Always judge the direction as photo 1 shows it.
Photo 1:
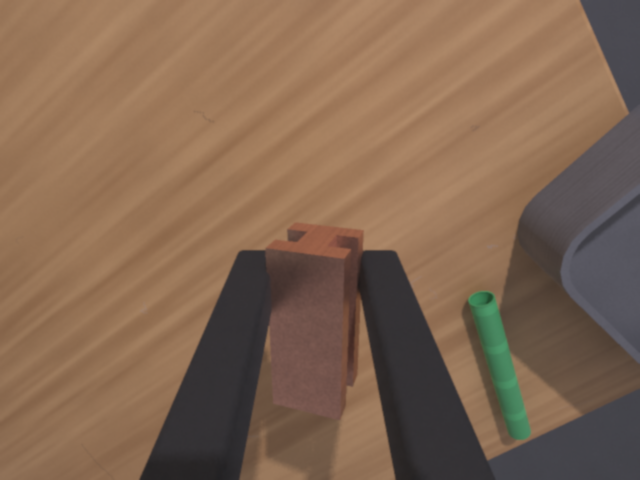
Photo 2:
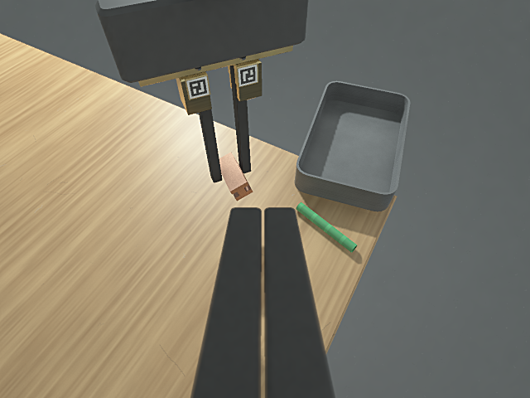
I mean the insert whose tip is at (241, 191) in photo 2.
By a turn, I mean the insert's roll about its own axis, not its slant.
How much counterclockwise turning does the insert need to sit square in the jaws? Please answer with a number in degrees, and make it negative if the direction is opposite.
19
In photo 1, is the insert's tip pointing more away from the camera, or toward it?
Away
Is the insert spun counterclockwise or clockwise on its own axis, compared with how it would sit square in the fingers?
Clockwise
